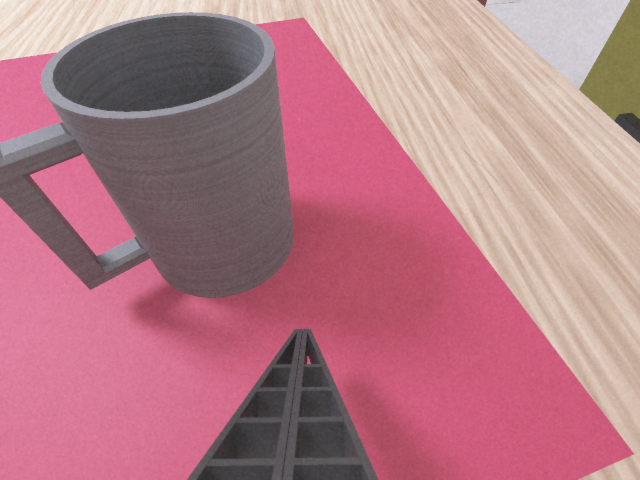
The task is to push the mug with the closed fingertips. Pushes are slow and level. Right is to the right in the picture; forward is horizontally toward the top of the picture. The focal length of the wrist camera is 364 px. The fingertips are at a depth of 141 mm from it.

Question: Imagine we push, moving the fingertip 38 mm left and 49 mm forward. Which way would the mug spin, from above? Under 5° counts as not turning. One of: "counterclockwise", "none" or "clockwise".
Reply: none
